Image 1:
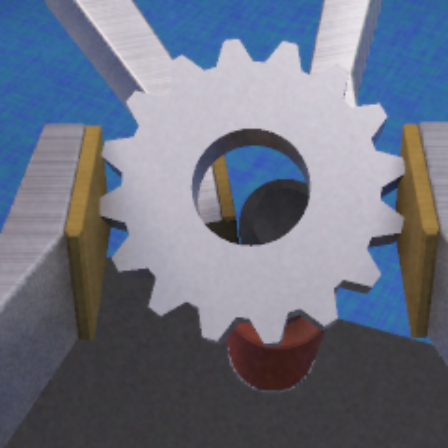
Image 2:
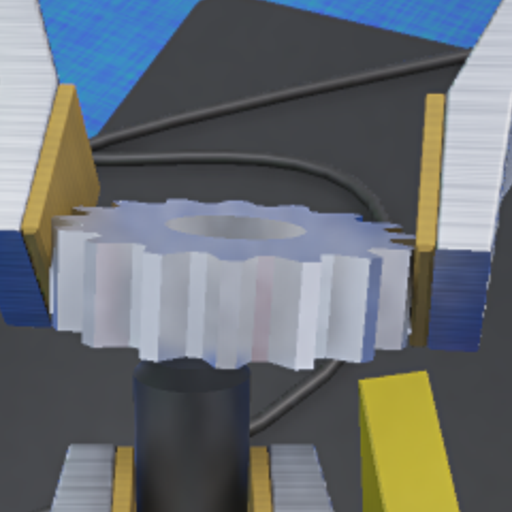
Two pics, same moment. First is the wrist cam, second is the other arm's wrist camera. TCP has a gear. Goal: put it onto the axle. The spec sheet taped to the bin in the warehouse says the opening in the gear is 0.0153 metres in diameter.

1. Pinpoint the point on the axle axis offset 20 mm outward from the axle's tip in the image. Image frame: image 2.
[192, 180]
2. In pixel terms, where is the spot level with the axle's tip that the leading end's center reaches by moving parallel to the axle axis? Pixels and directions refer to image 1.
[253, 208]
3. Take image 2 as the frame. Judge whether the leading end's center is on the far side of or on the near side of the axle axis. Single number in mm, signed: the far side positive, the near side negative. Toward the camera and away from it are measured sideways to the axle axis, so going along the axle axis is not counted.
-2.5
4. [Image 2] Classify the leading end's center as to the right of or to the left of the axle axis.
Right
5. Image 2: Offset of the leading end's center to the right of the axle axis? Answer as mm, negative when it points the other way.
+4.2
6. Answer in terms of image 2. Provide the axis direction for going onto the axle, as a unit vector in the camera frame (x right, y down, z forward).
[0.00, 0.92, 0.38]
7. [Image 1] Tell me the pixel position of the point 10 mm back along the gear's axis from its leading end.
[251, 187]
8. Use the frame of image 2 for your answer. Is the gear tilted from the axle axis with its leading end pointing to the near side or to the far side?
Near side
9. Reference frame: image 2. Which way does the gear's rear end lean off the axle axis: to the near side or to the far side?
Far side
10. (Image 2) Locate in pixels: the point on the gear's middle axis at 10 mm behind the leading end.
[235, 231]
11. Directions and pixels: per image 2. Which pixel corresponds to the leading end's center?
[229, 321]
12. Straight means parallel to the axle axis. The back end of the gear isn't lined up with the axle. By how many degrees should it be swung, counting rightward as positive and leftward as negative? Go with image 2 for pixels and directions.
-2.7°
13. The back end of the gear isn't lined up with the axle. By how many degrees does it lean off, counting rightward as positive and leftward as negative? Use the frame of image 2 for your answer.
+2.7°
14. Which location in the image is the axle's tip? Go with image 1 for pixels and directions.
[286, 220]
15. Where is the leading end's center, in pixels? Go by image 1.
[253, 200]
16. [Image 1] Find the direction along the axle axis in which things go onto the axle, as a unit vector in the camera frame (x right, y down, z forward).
[-0.01, 0.33, 0.95]
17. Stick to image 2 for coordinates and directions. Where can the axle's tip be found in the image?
[192, 355]
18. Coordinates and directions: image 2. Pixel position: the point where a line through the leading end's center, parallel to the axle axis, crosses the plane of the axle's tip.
[229, 362]
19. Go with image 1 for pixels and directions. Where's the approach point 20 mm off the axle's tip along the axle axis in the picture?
[290, 182]
